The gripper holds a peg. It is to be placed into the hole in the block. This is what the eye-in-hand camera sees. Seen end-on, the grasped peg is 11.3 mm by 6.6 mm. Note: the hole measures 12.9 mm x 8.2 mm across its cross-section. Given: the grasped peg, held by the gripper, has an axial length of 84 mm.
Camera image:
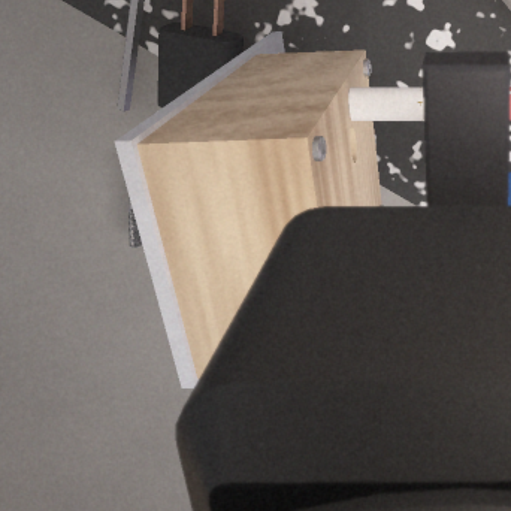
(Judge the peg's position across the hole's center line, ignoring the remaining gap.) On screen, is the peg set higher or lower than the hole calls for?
higher
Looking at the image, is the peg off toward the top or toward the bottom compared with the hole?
It's off toward the top of the image.
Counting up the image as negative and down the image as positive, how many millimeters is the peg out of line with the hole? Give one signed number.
-13 mm
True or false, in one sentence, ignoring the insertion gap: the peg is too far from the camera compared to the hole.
False, it is not too far from the camera.
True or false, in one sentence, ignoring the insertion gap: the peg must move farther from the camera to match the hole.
True, it must move farther from the camera.
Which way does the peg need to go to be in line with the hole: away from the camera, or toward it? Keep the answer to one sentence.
It needs to go away from the camera.
